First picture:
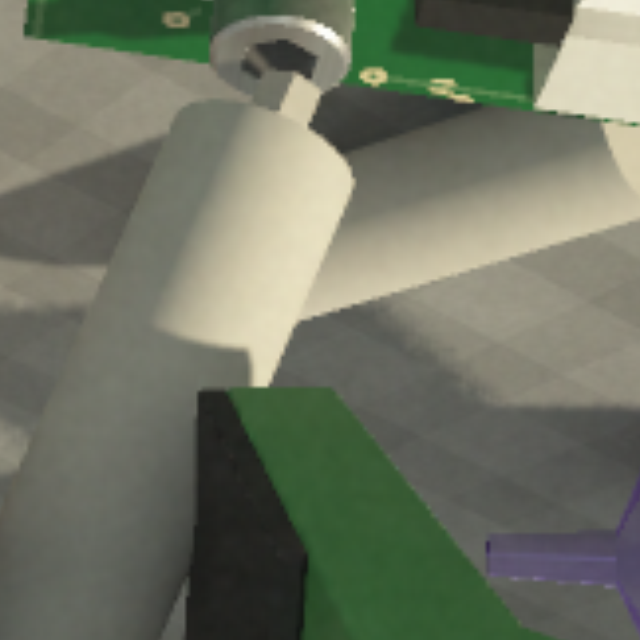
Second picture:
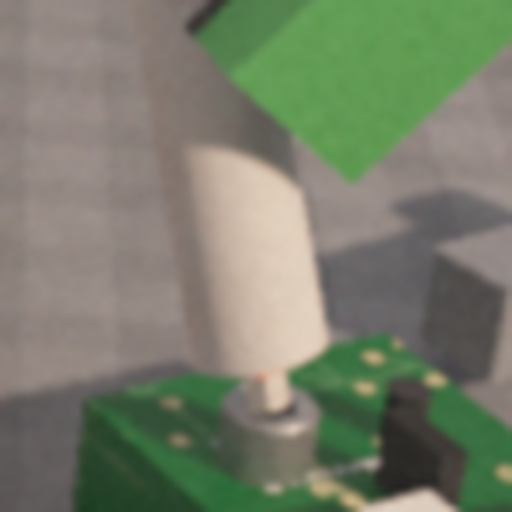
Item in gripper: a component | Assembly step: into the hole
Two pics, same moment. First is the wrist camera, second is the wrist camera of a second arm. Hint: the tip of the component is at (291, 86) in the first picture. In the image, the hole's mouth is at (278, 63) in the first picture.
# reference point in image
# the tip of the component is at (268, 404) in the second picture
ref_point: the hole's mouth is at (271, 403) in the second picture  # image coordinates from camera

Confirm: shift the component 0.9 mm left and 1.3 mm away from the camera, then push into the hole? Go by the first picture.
Not yet. That move goes the wrong way. Swing the component's tail end 17° right and 8° towards the camera, pivoting on its tip. Shift the component 0.9 mm left and 1.3 mm towards the camera. Then guide it straight in.
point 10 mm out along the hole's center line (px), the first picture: (268, 191)
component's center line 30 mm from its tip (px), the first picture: (113, 494)
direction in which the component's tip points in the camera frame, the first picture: [0.44, -0.82, 0.37]
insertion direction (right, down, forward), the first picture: [0.19, -0.80, 0.56]
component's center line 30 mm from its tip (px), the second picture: (214, 93)
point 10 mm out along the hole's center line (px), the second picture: (286, 308)
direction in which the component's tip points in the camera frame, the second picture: [0.18, 0.94, 0.29]
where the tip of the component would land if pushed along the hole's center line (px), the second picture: (267, 411)
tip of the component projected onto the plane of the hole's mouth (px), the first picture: (292, 76)
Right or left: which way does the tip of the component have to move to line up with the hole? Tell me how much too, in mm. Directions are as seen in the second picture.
right, 0.2 mm
